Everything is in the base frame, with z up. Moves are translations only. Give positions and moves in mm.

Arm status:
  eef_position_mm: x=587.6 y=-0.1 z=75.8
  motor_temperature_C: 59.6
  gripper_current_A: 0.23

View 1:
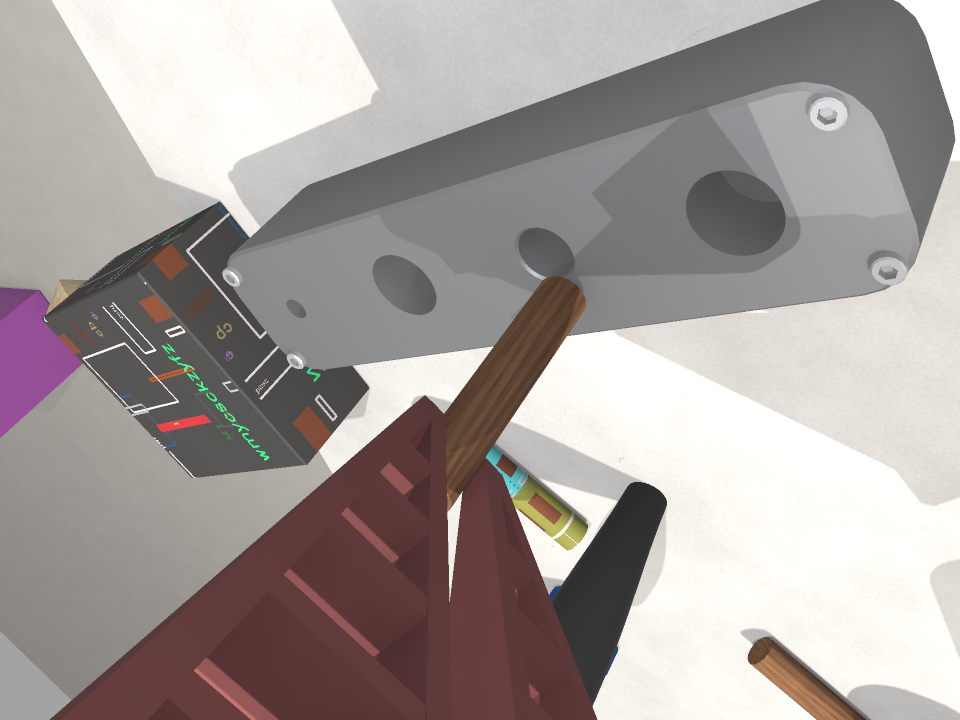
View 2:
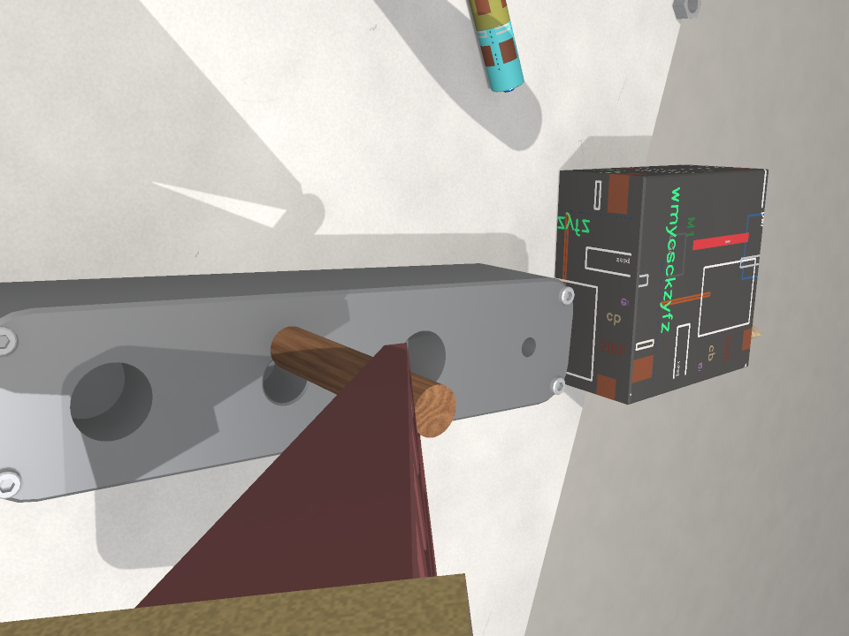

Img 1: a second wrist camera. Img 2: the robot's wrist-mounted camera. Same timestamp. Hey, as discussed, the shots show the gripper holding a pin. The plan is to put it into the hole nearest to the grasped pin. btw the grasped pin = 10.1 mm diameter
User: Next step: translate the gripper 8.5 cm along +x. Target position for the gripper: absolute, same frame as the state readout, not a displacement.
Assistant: x=672.6 y=-0.1 z=75.8

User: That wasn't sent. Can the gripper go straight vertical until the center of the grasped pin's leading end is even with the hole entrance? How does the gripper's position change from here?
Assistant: x=0.0 y=0.0 z=-2.8
